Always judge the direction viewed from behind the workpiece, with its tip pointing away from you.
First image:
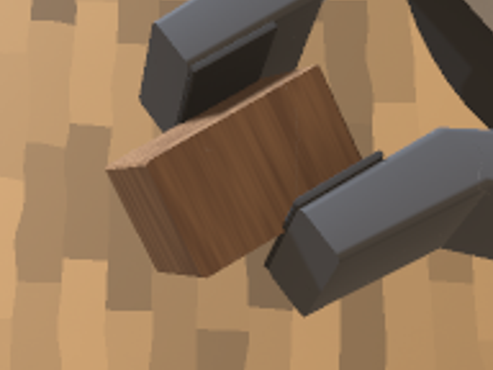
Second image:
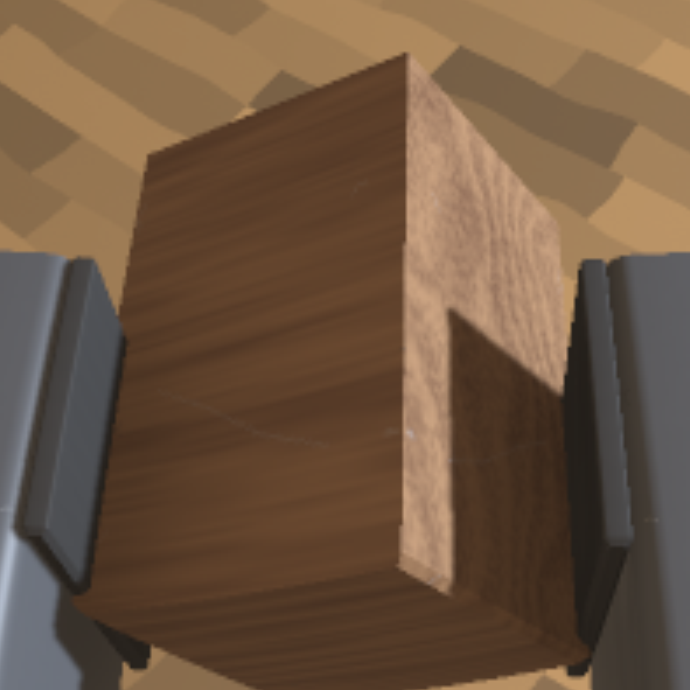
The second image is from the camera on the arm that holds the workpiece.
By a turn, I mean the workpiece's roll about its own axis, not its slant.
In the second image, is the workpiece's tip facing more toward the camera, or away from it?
Away
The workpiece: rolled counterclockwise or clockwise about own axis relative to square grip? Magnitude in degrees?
29.3° counterclockwise
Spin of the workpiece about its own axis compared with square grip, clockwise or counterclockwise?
Counterclockwise
